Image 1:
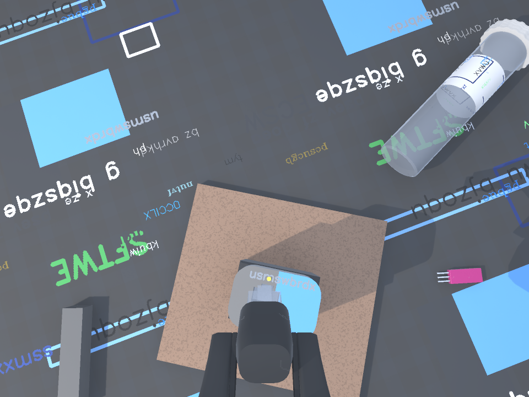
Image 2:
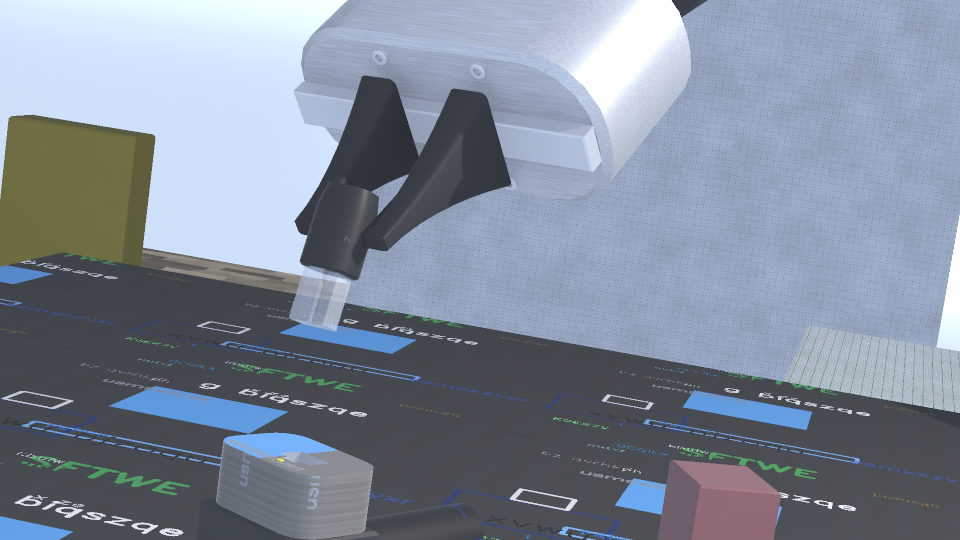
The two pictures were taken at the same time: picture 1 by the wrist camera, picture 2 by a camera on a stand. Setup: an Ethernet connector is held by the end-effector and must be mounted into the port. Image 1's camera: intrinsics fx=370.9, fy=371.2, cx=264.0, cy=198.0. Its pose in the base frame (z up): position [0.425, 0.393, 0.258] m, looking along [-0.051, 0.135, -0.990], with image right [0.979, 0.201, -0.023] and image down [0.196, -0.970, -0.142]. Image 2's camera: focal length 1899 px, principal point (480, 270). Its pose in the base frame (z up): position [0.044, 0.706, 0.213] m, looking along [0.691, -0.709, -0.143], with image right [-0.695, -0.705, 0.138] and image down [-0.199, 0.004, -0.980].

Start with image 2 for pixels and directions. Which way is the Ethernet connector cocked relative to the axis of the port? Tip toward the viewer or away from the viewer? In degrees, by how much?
toward, 15 degrees

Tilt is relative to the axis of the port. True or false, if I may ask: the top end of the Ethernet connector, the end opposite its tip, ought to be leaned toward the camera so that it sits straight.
True

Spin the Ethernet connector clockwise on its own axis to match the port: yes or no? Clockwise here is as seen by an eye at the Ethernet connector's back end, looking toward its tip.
yes

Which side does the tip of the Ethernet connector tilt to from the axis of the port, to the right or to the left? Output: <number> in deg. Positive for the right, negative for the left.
-10

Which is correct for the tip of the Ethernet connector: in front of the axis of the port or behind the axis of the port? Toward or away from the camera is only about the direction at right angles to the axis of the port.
in front

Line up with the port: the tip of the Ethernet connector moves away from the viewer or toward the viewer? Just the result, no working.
away

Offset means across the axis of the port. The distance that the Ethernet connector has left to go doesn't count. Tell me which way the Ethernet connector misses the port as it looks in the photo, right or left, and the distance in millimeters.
Left, 2.7 millimeters

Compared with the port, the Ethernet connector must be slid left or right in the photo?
Right
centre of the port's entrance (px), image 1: (265, 297)
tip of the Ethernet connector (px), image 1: (264, 299)
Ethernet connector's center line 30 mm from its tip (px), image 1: (264, 345)
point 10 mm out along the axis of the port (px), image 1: (264, 300)
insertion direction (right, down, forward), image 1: [0.02, 0.14, 0.99]
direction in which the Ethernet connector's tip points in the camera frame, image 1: [0.00, -0.17, 0.99]
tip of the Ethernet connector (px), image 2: (312, 324)
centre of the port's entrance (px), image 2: (305, 458)
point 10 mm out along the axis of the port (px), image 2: (309, 423)
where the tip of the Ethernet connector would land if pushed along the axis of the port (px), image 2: (294, 459)
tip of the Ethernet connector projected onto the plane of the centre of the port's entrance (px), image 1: (266, 288)
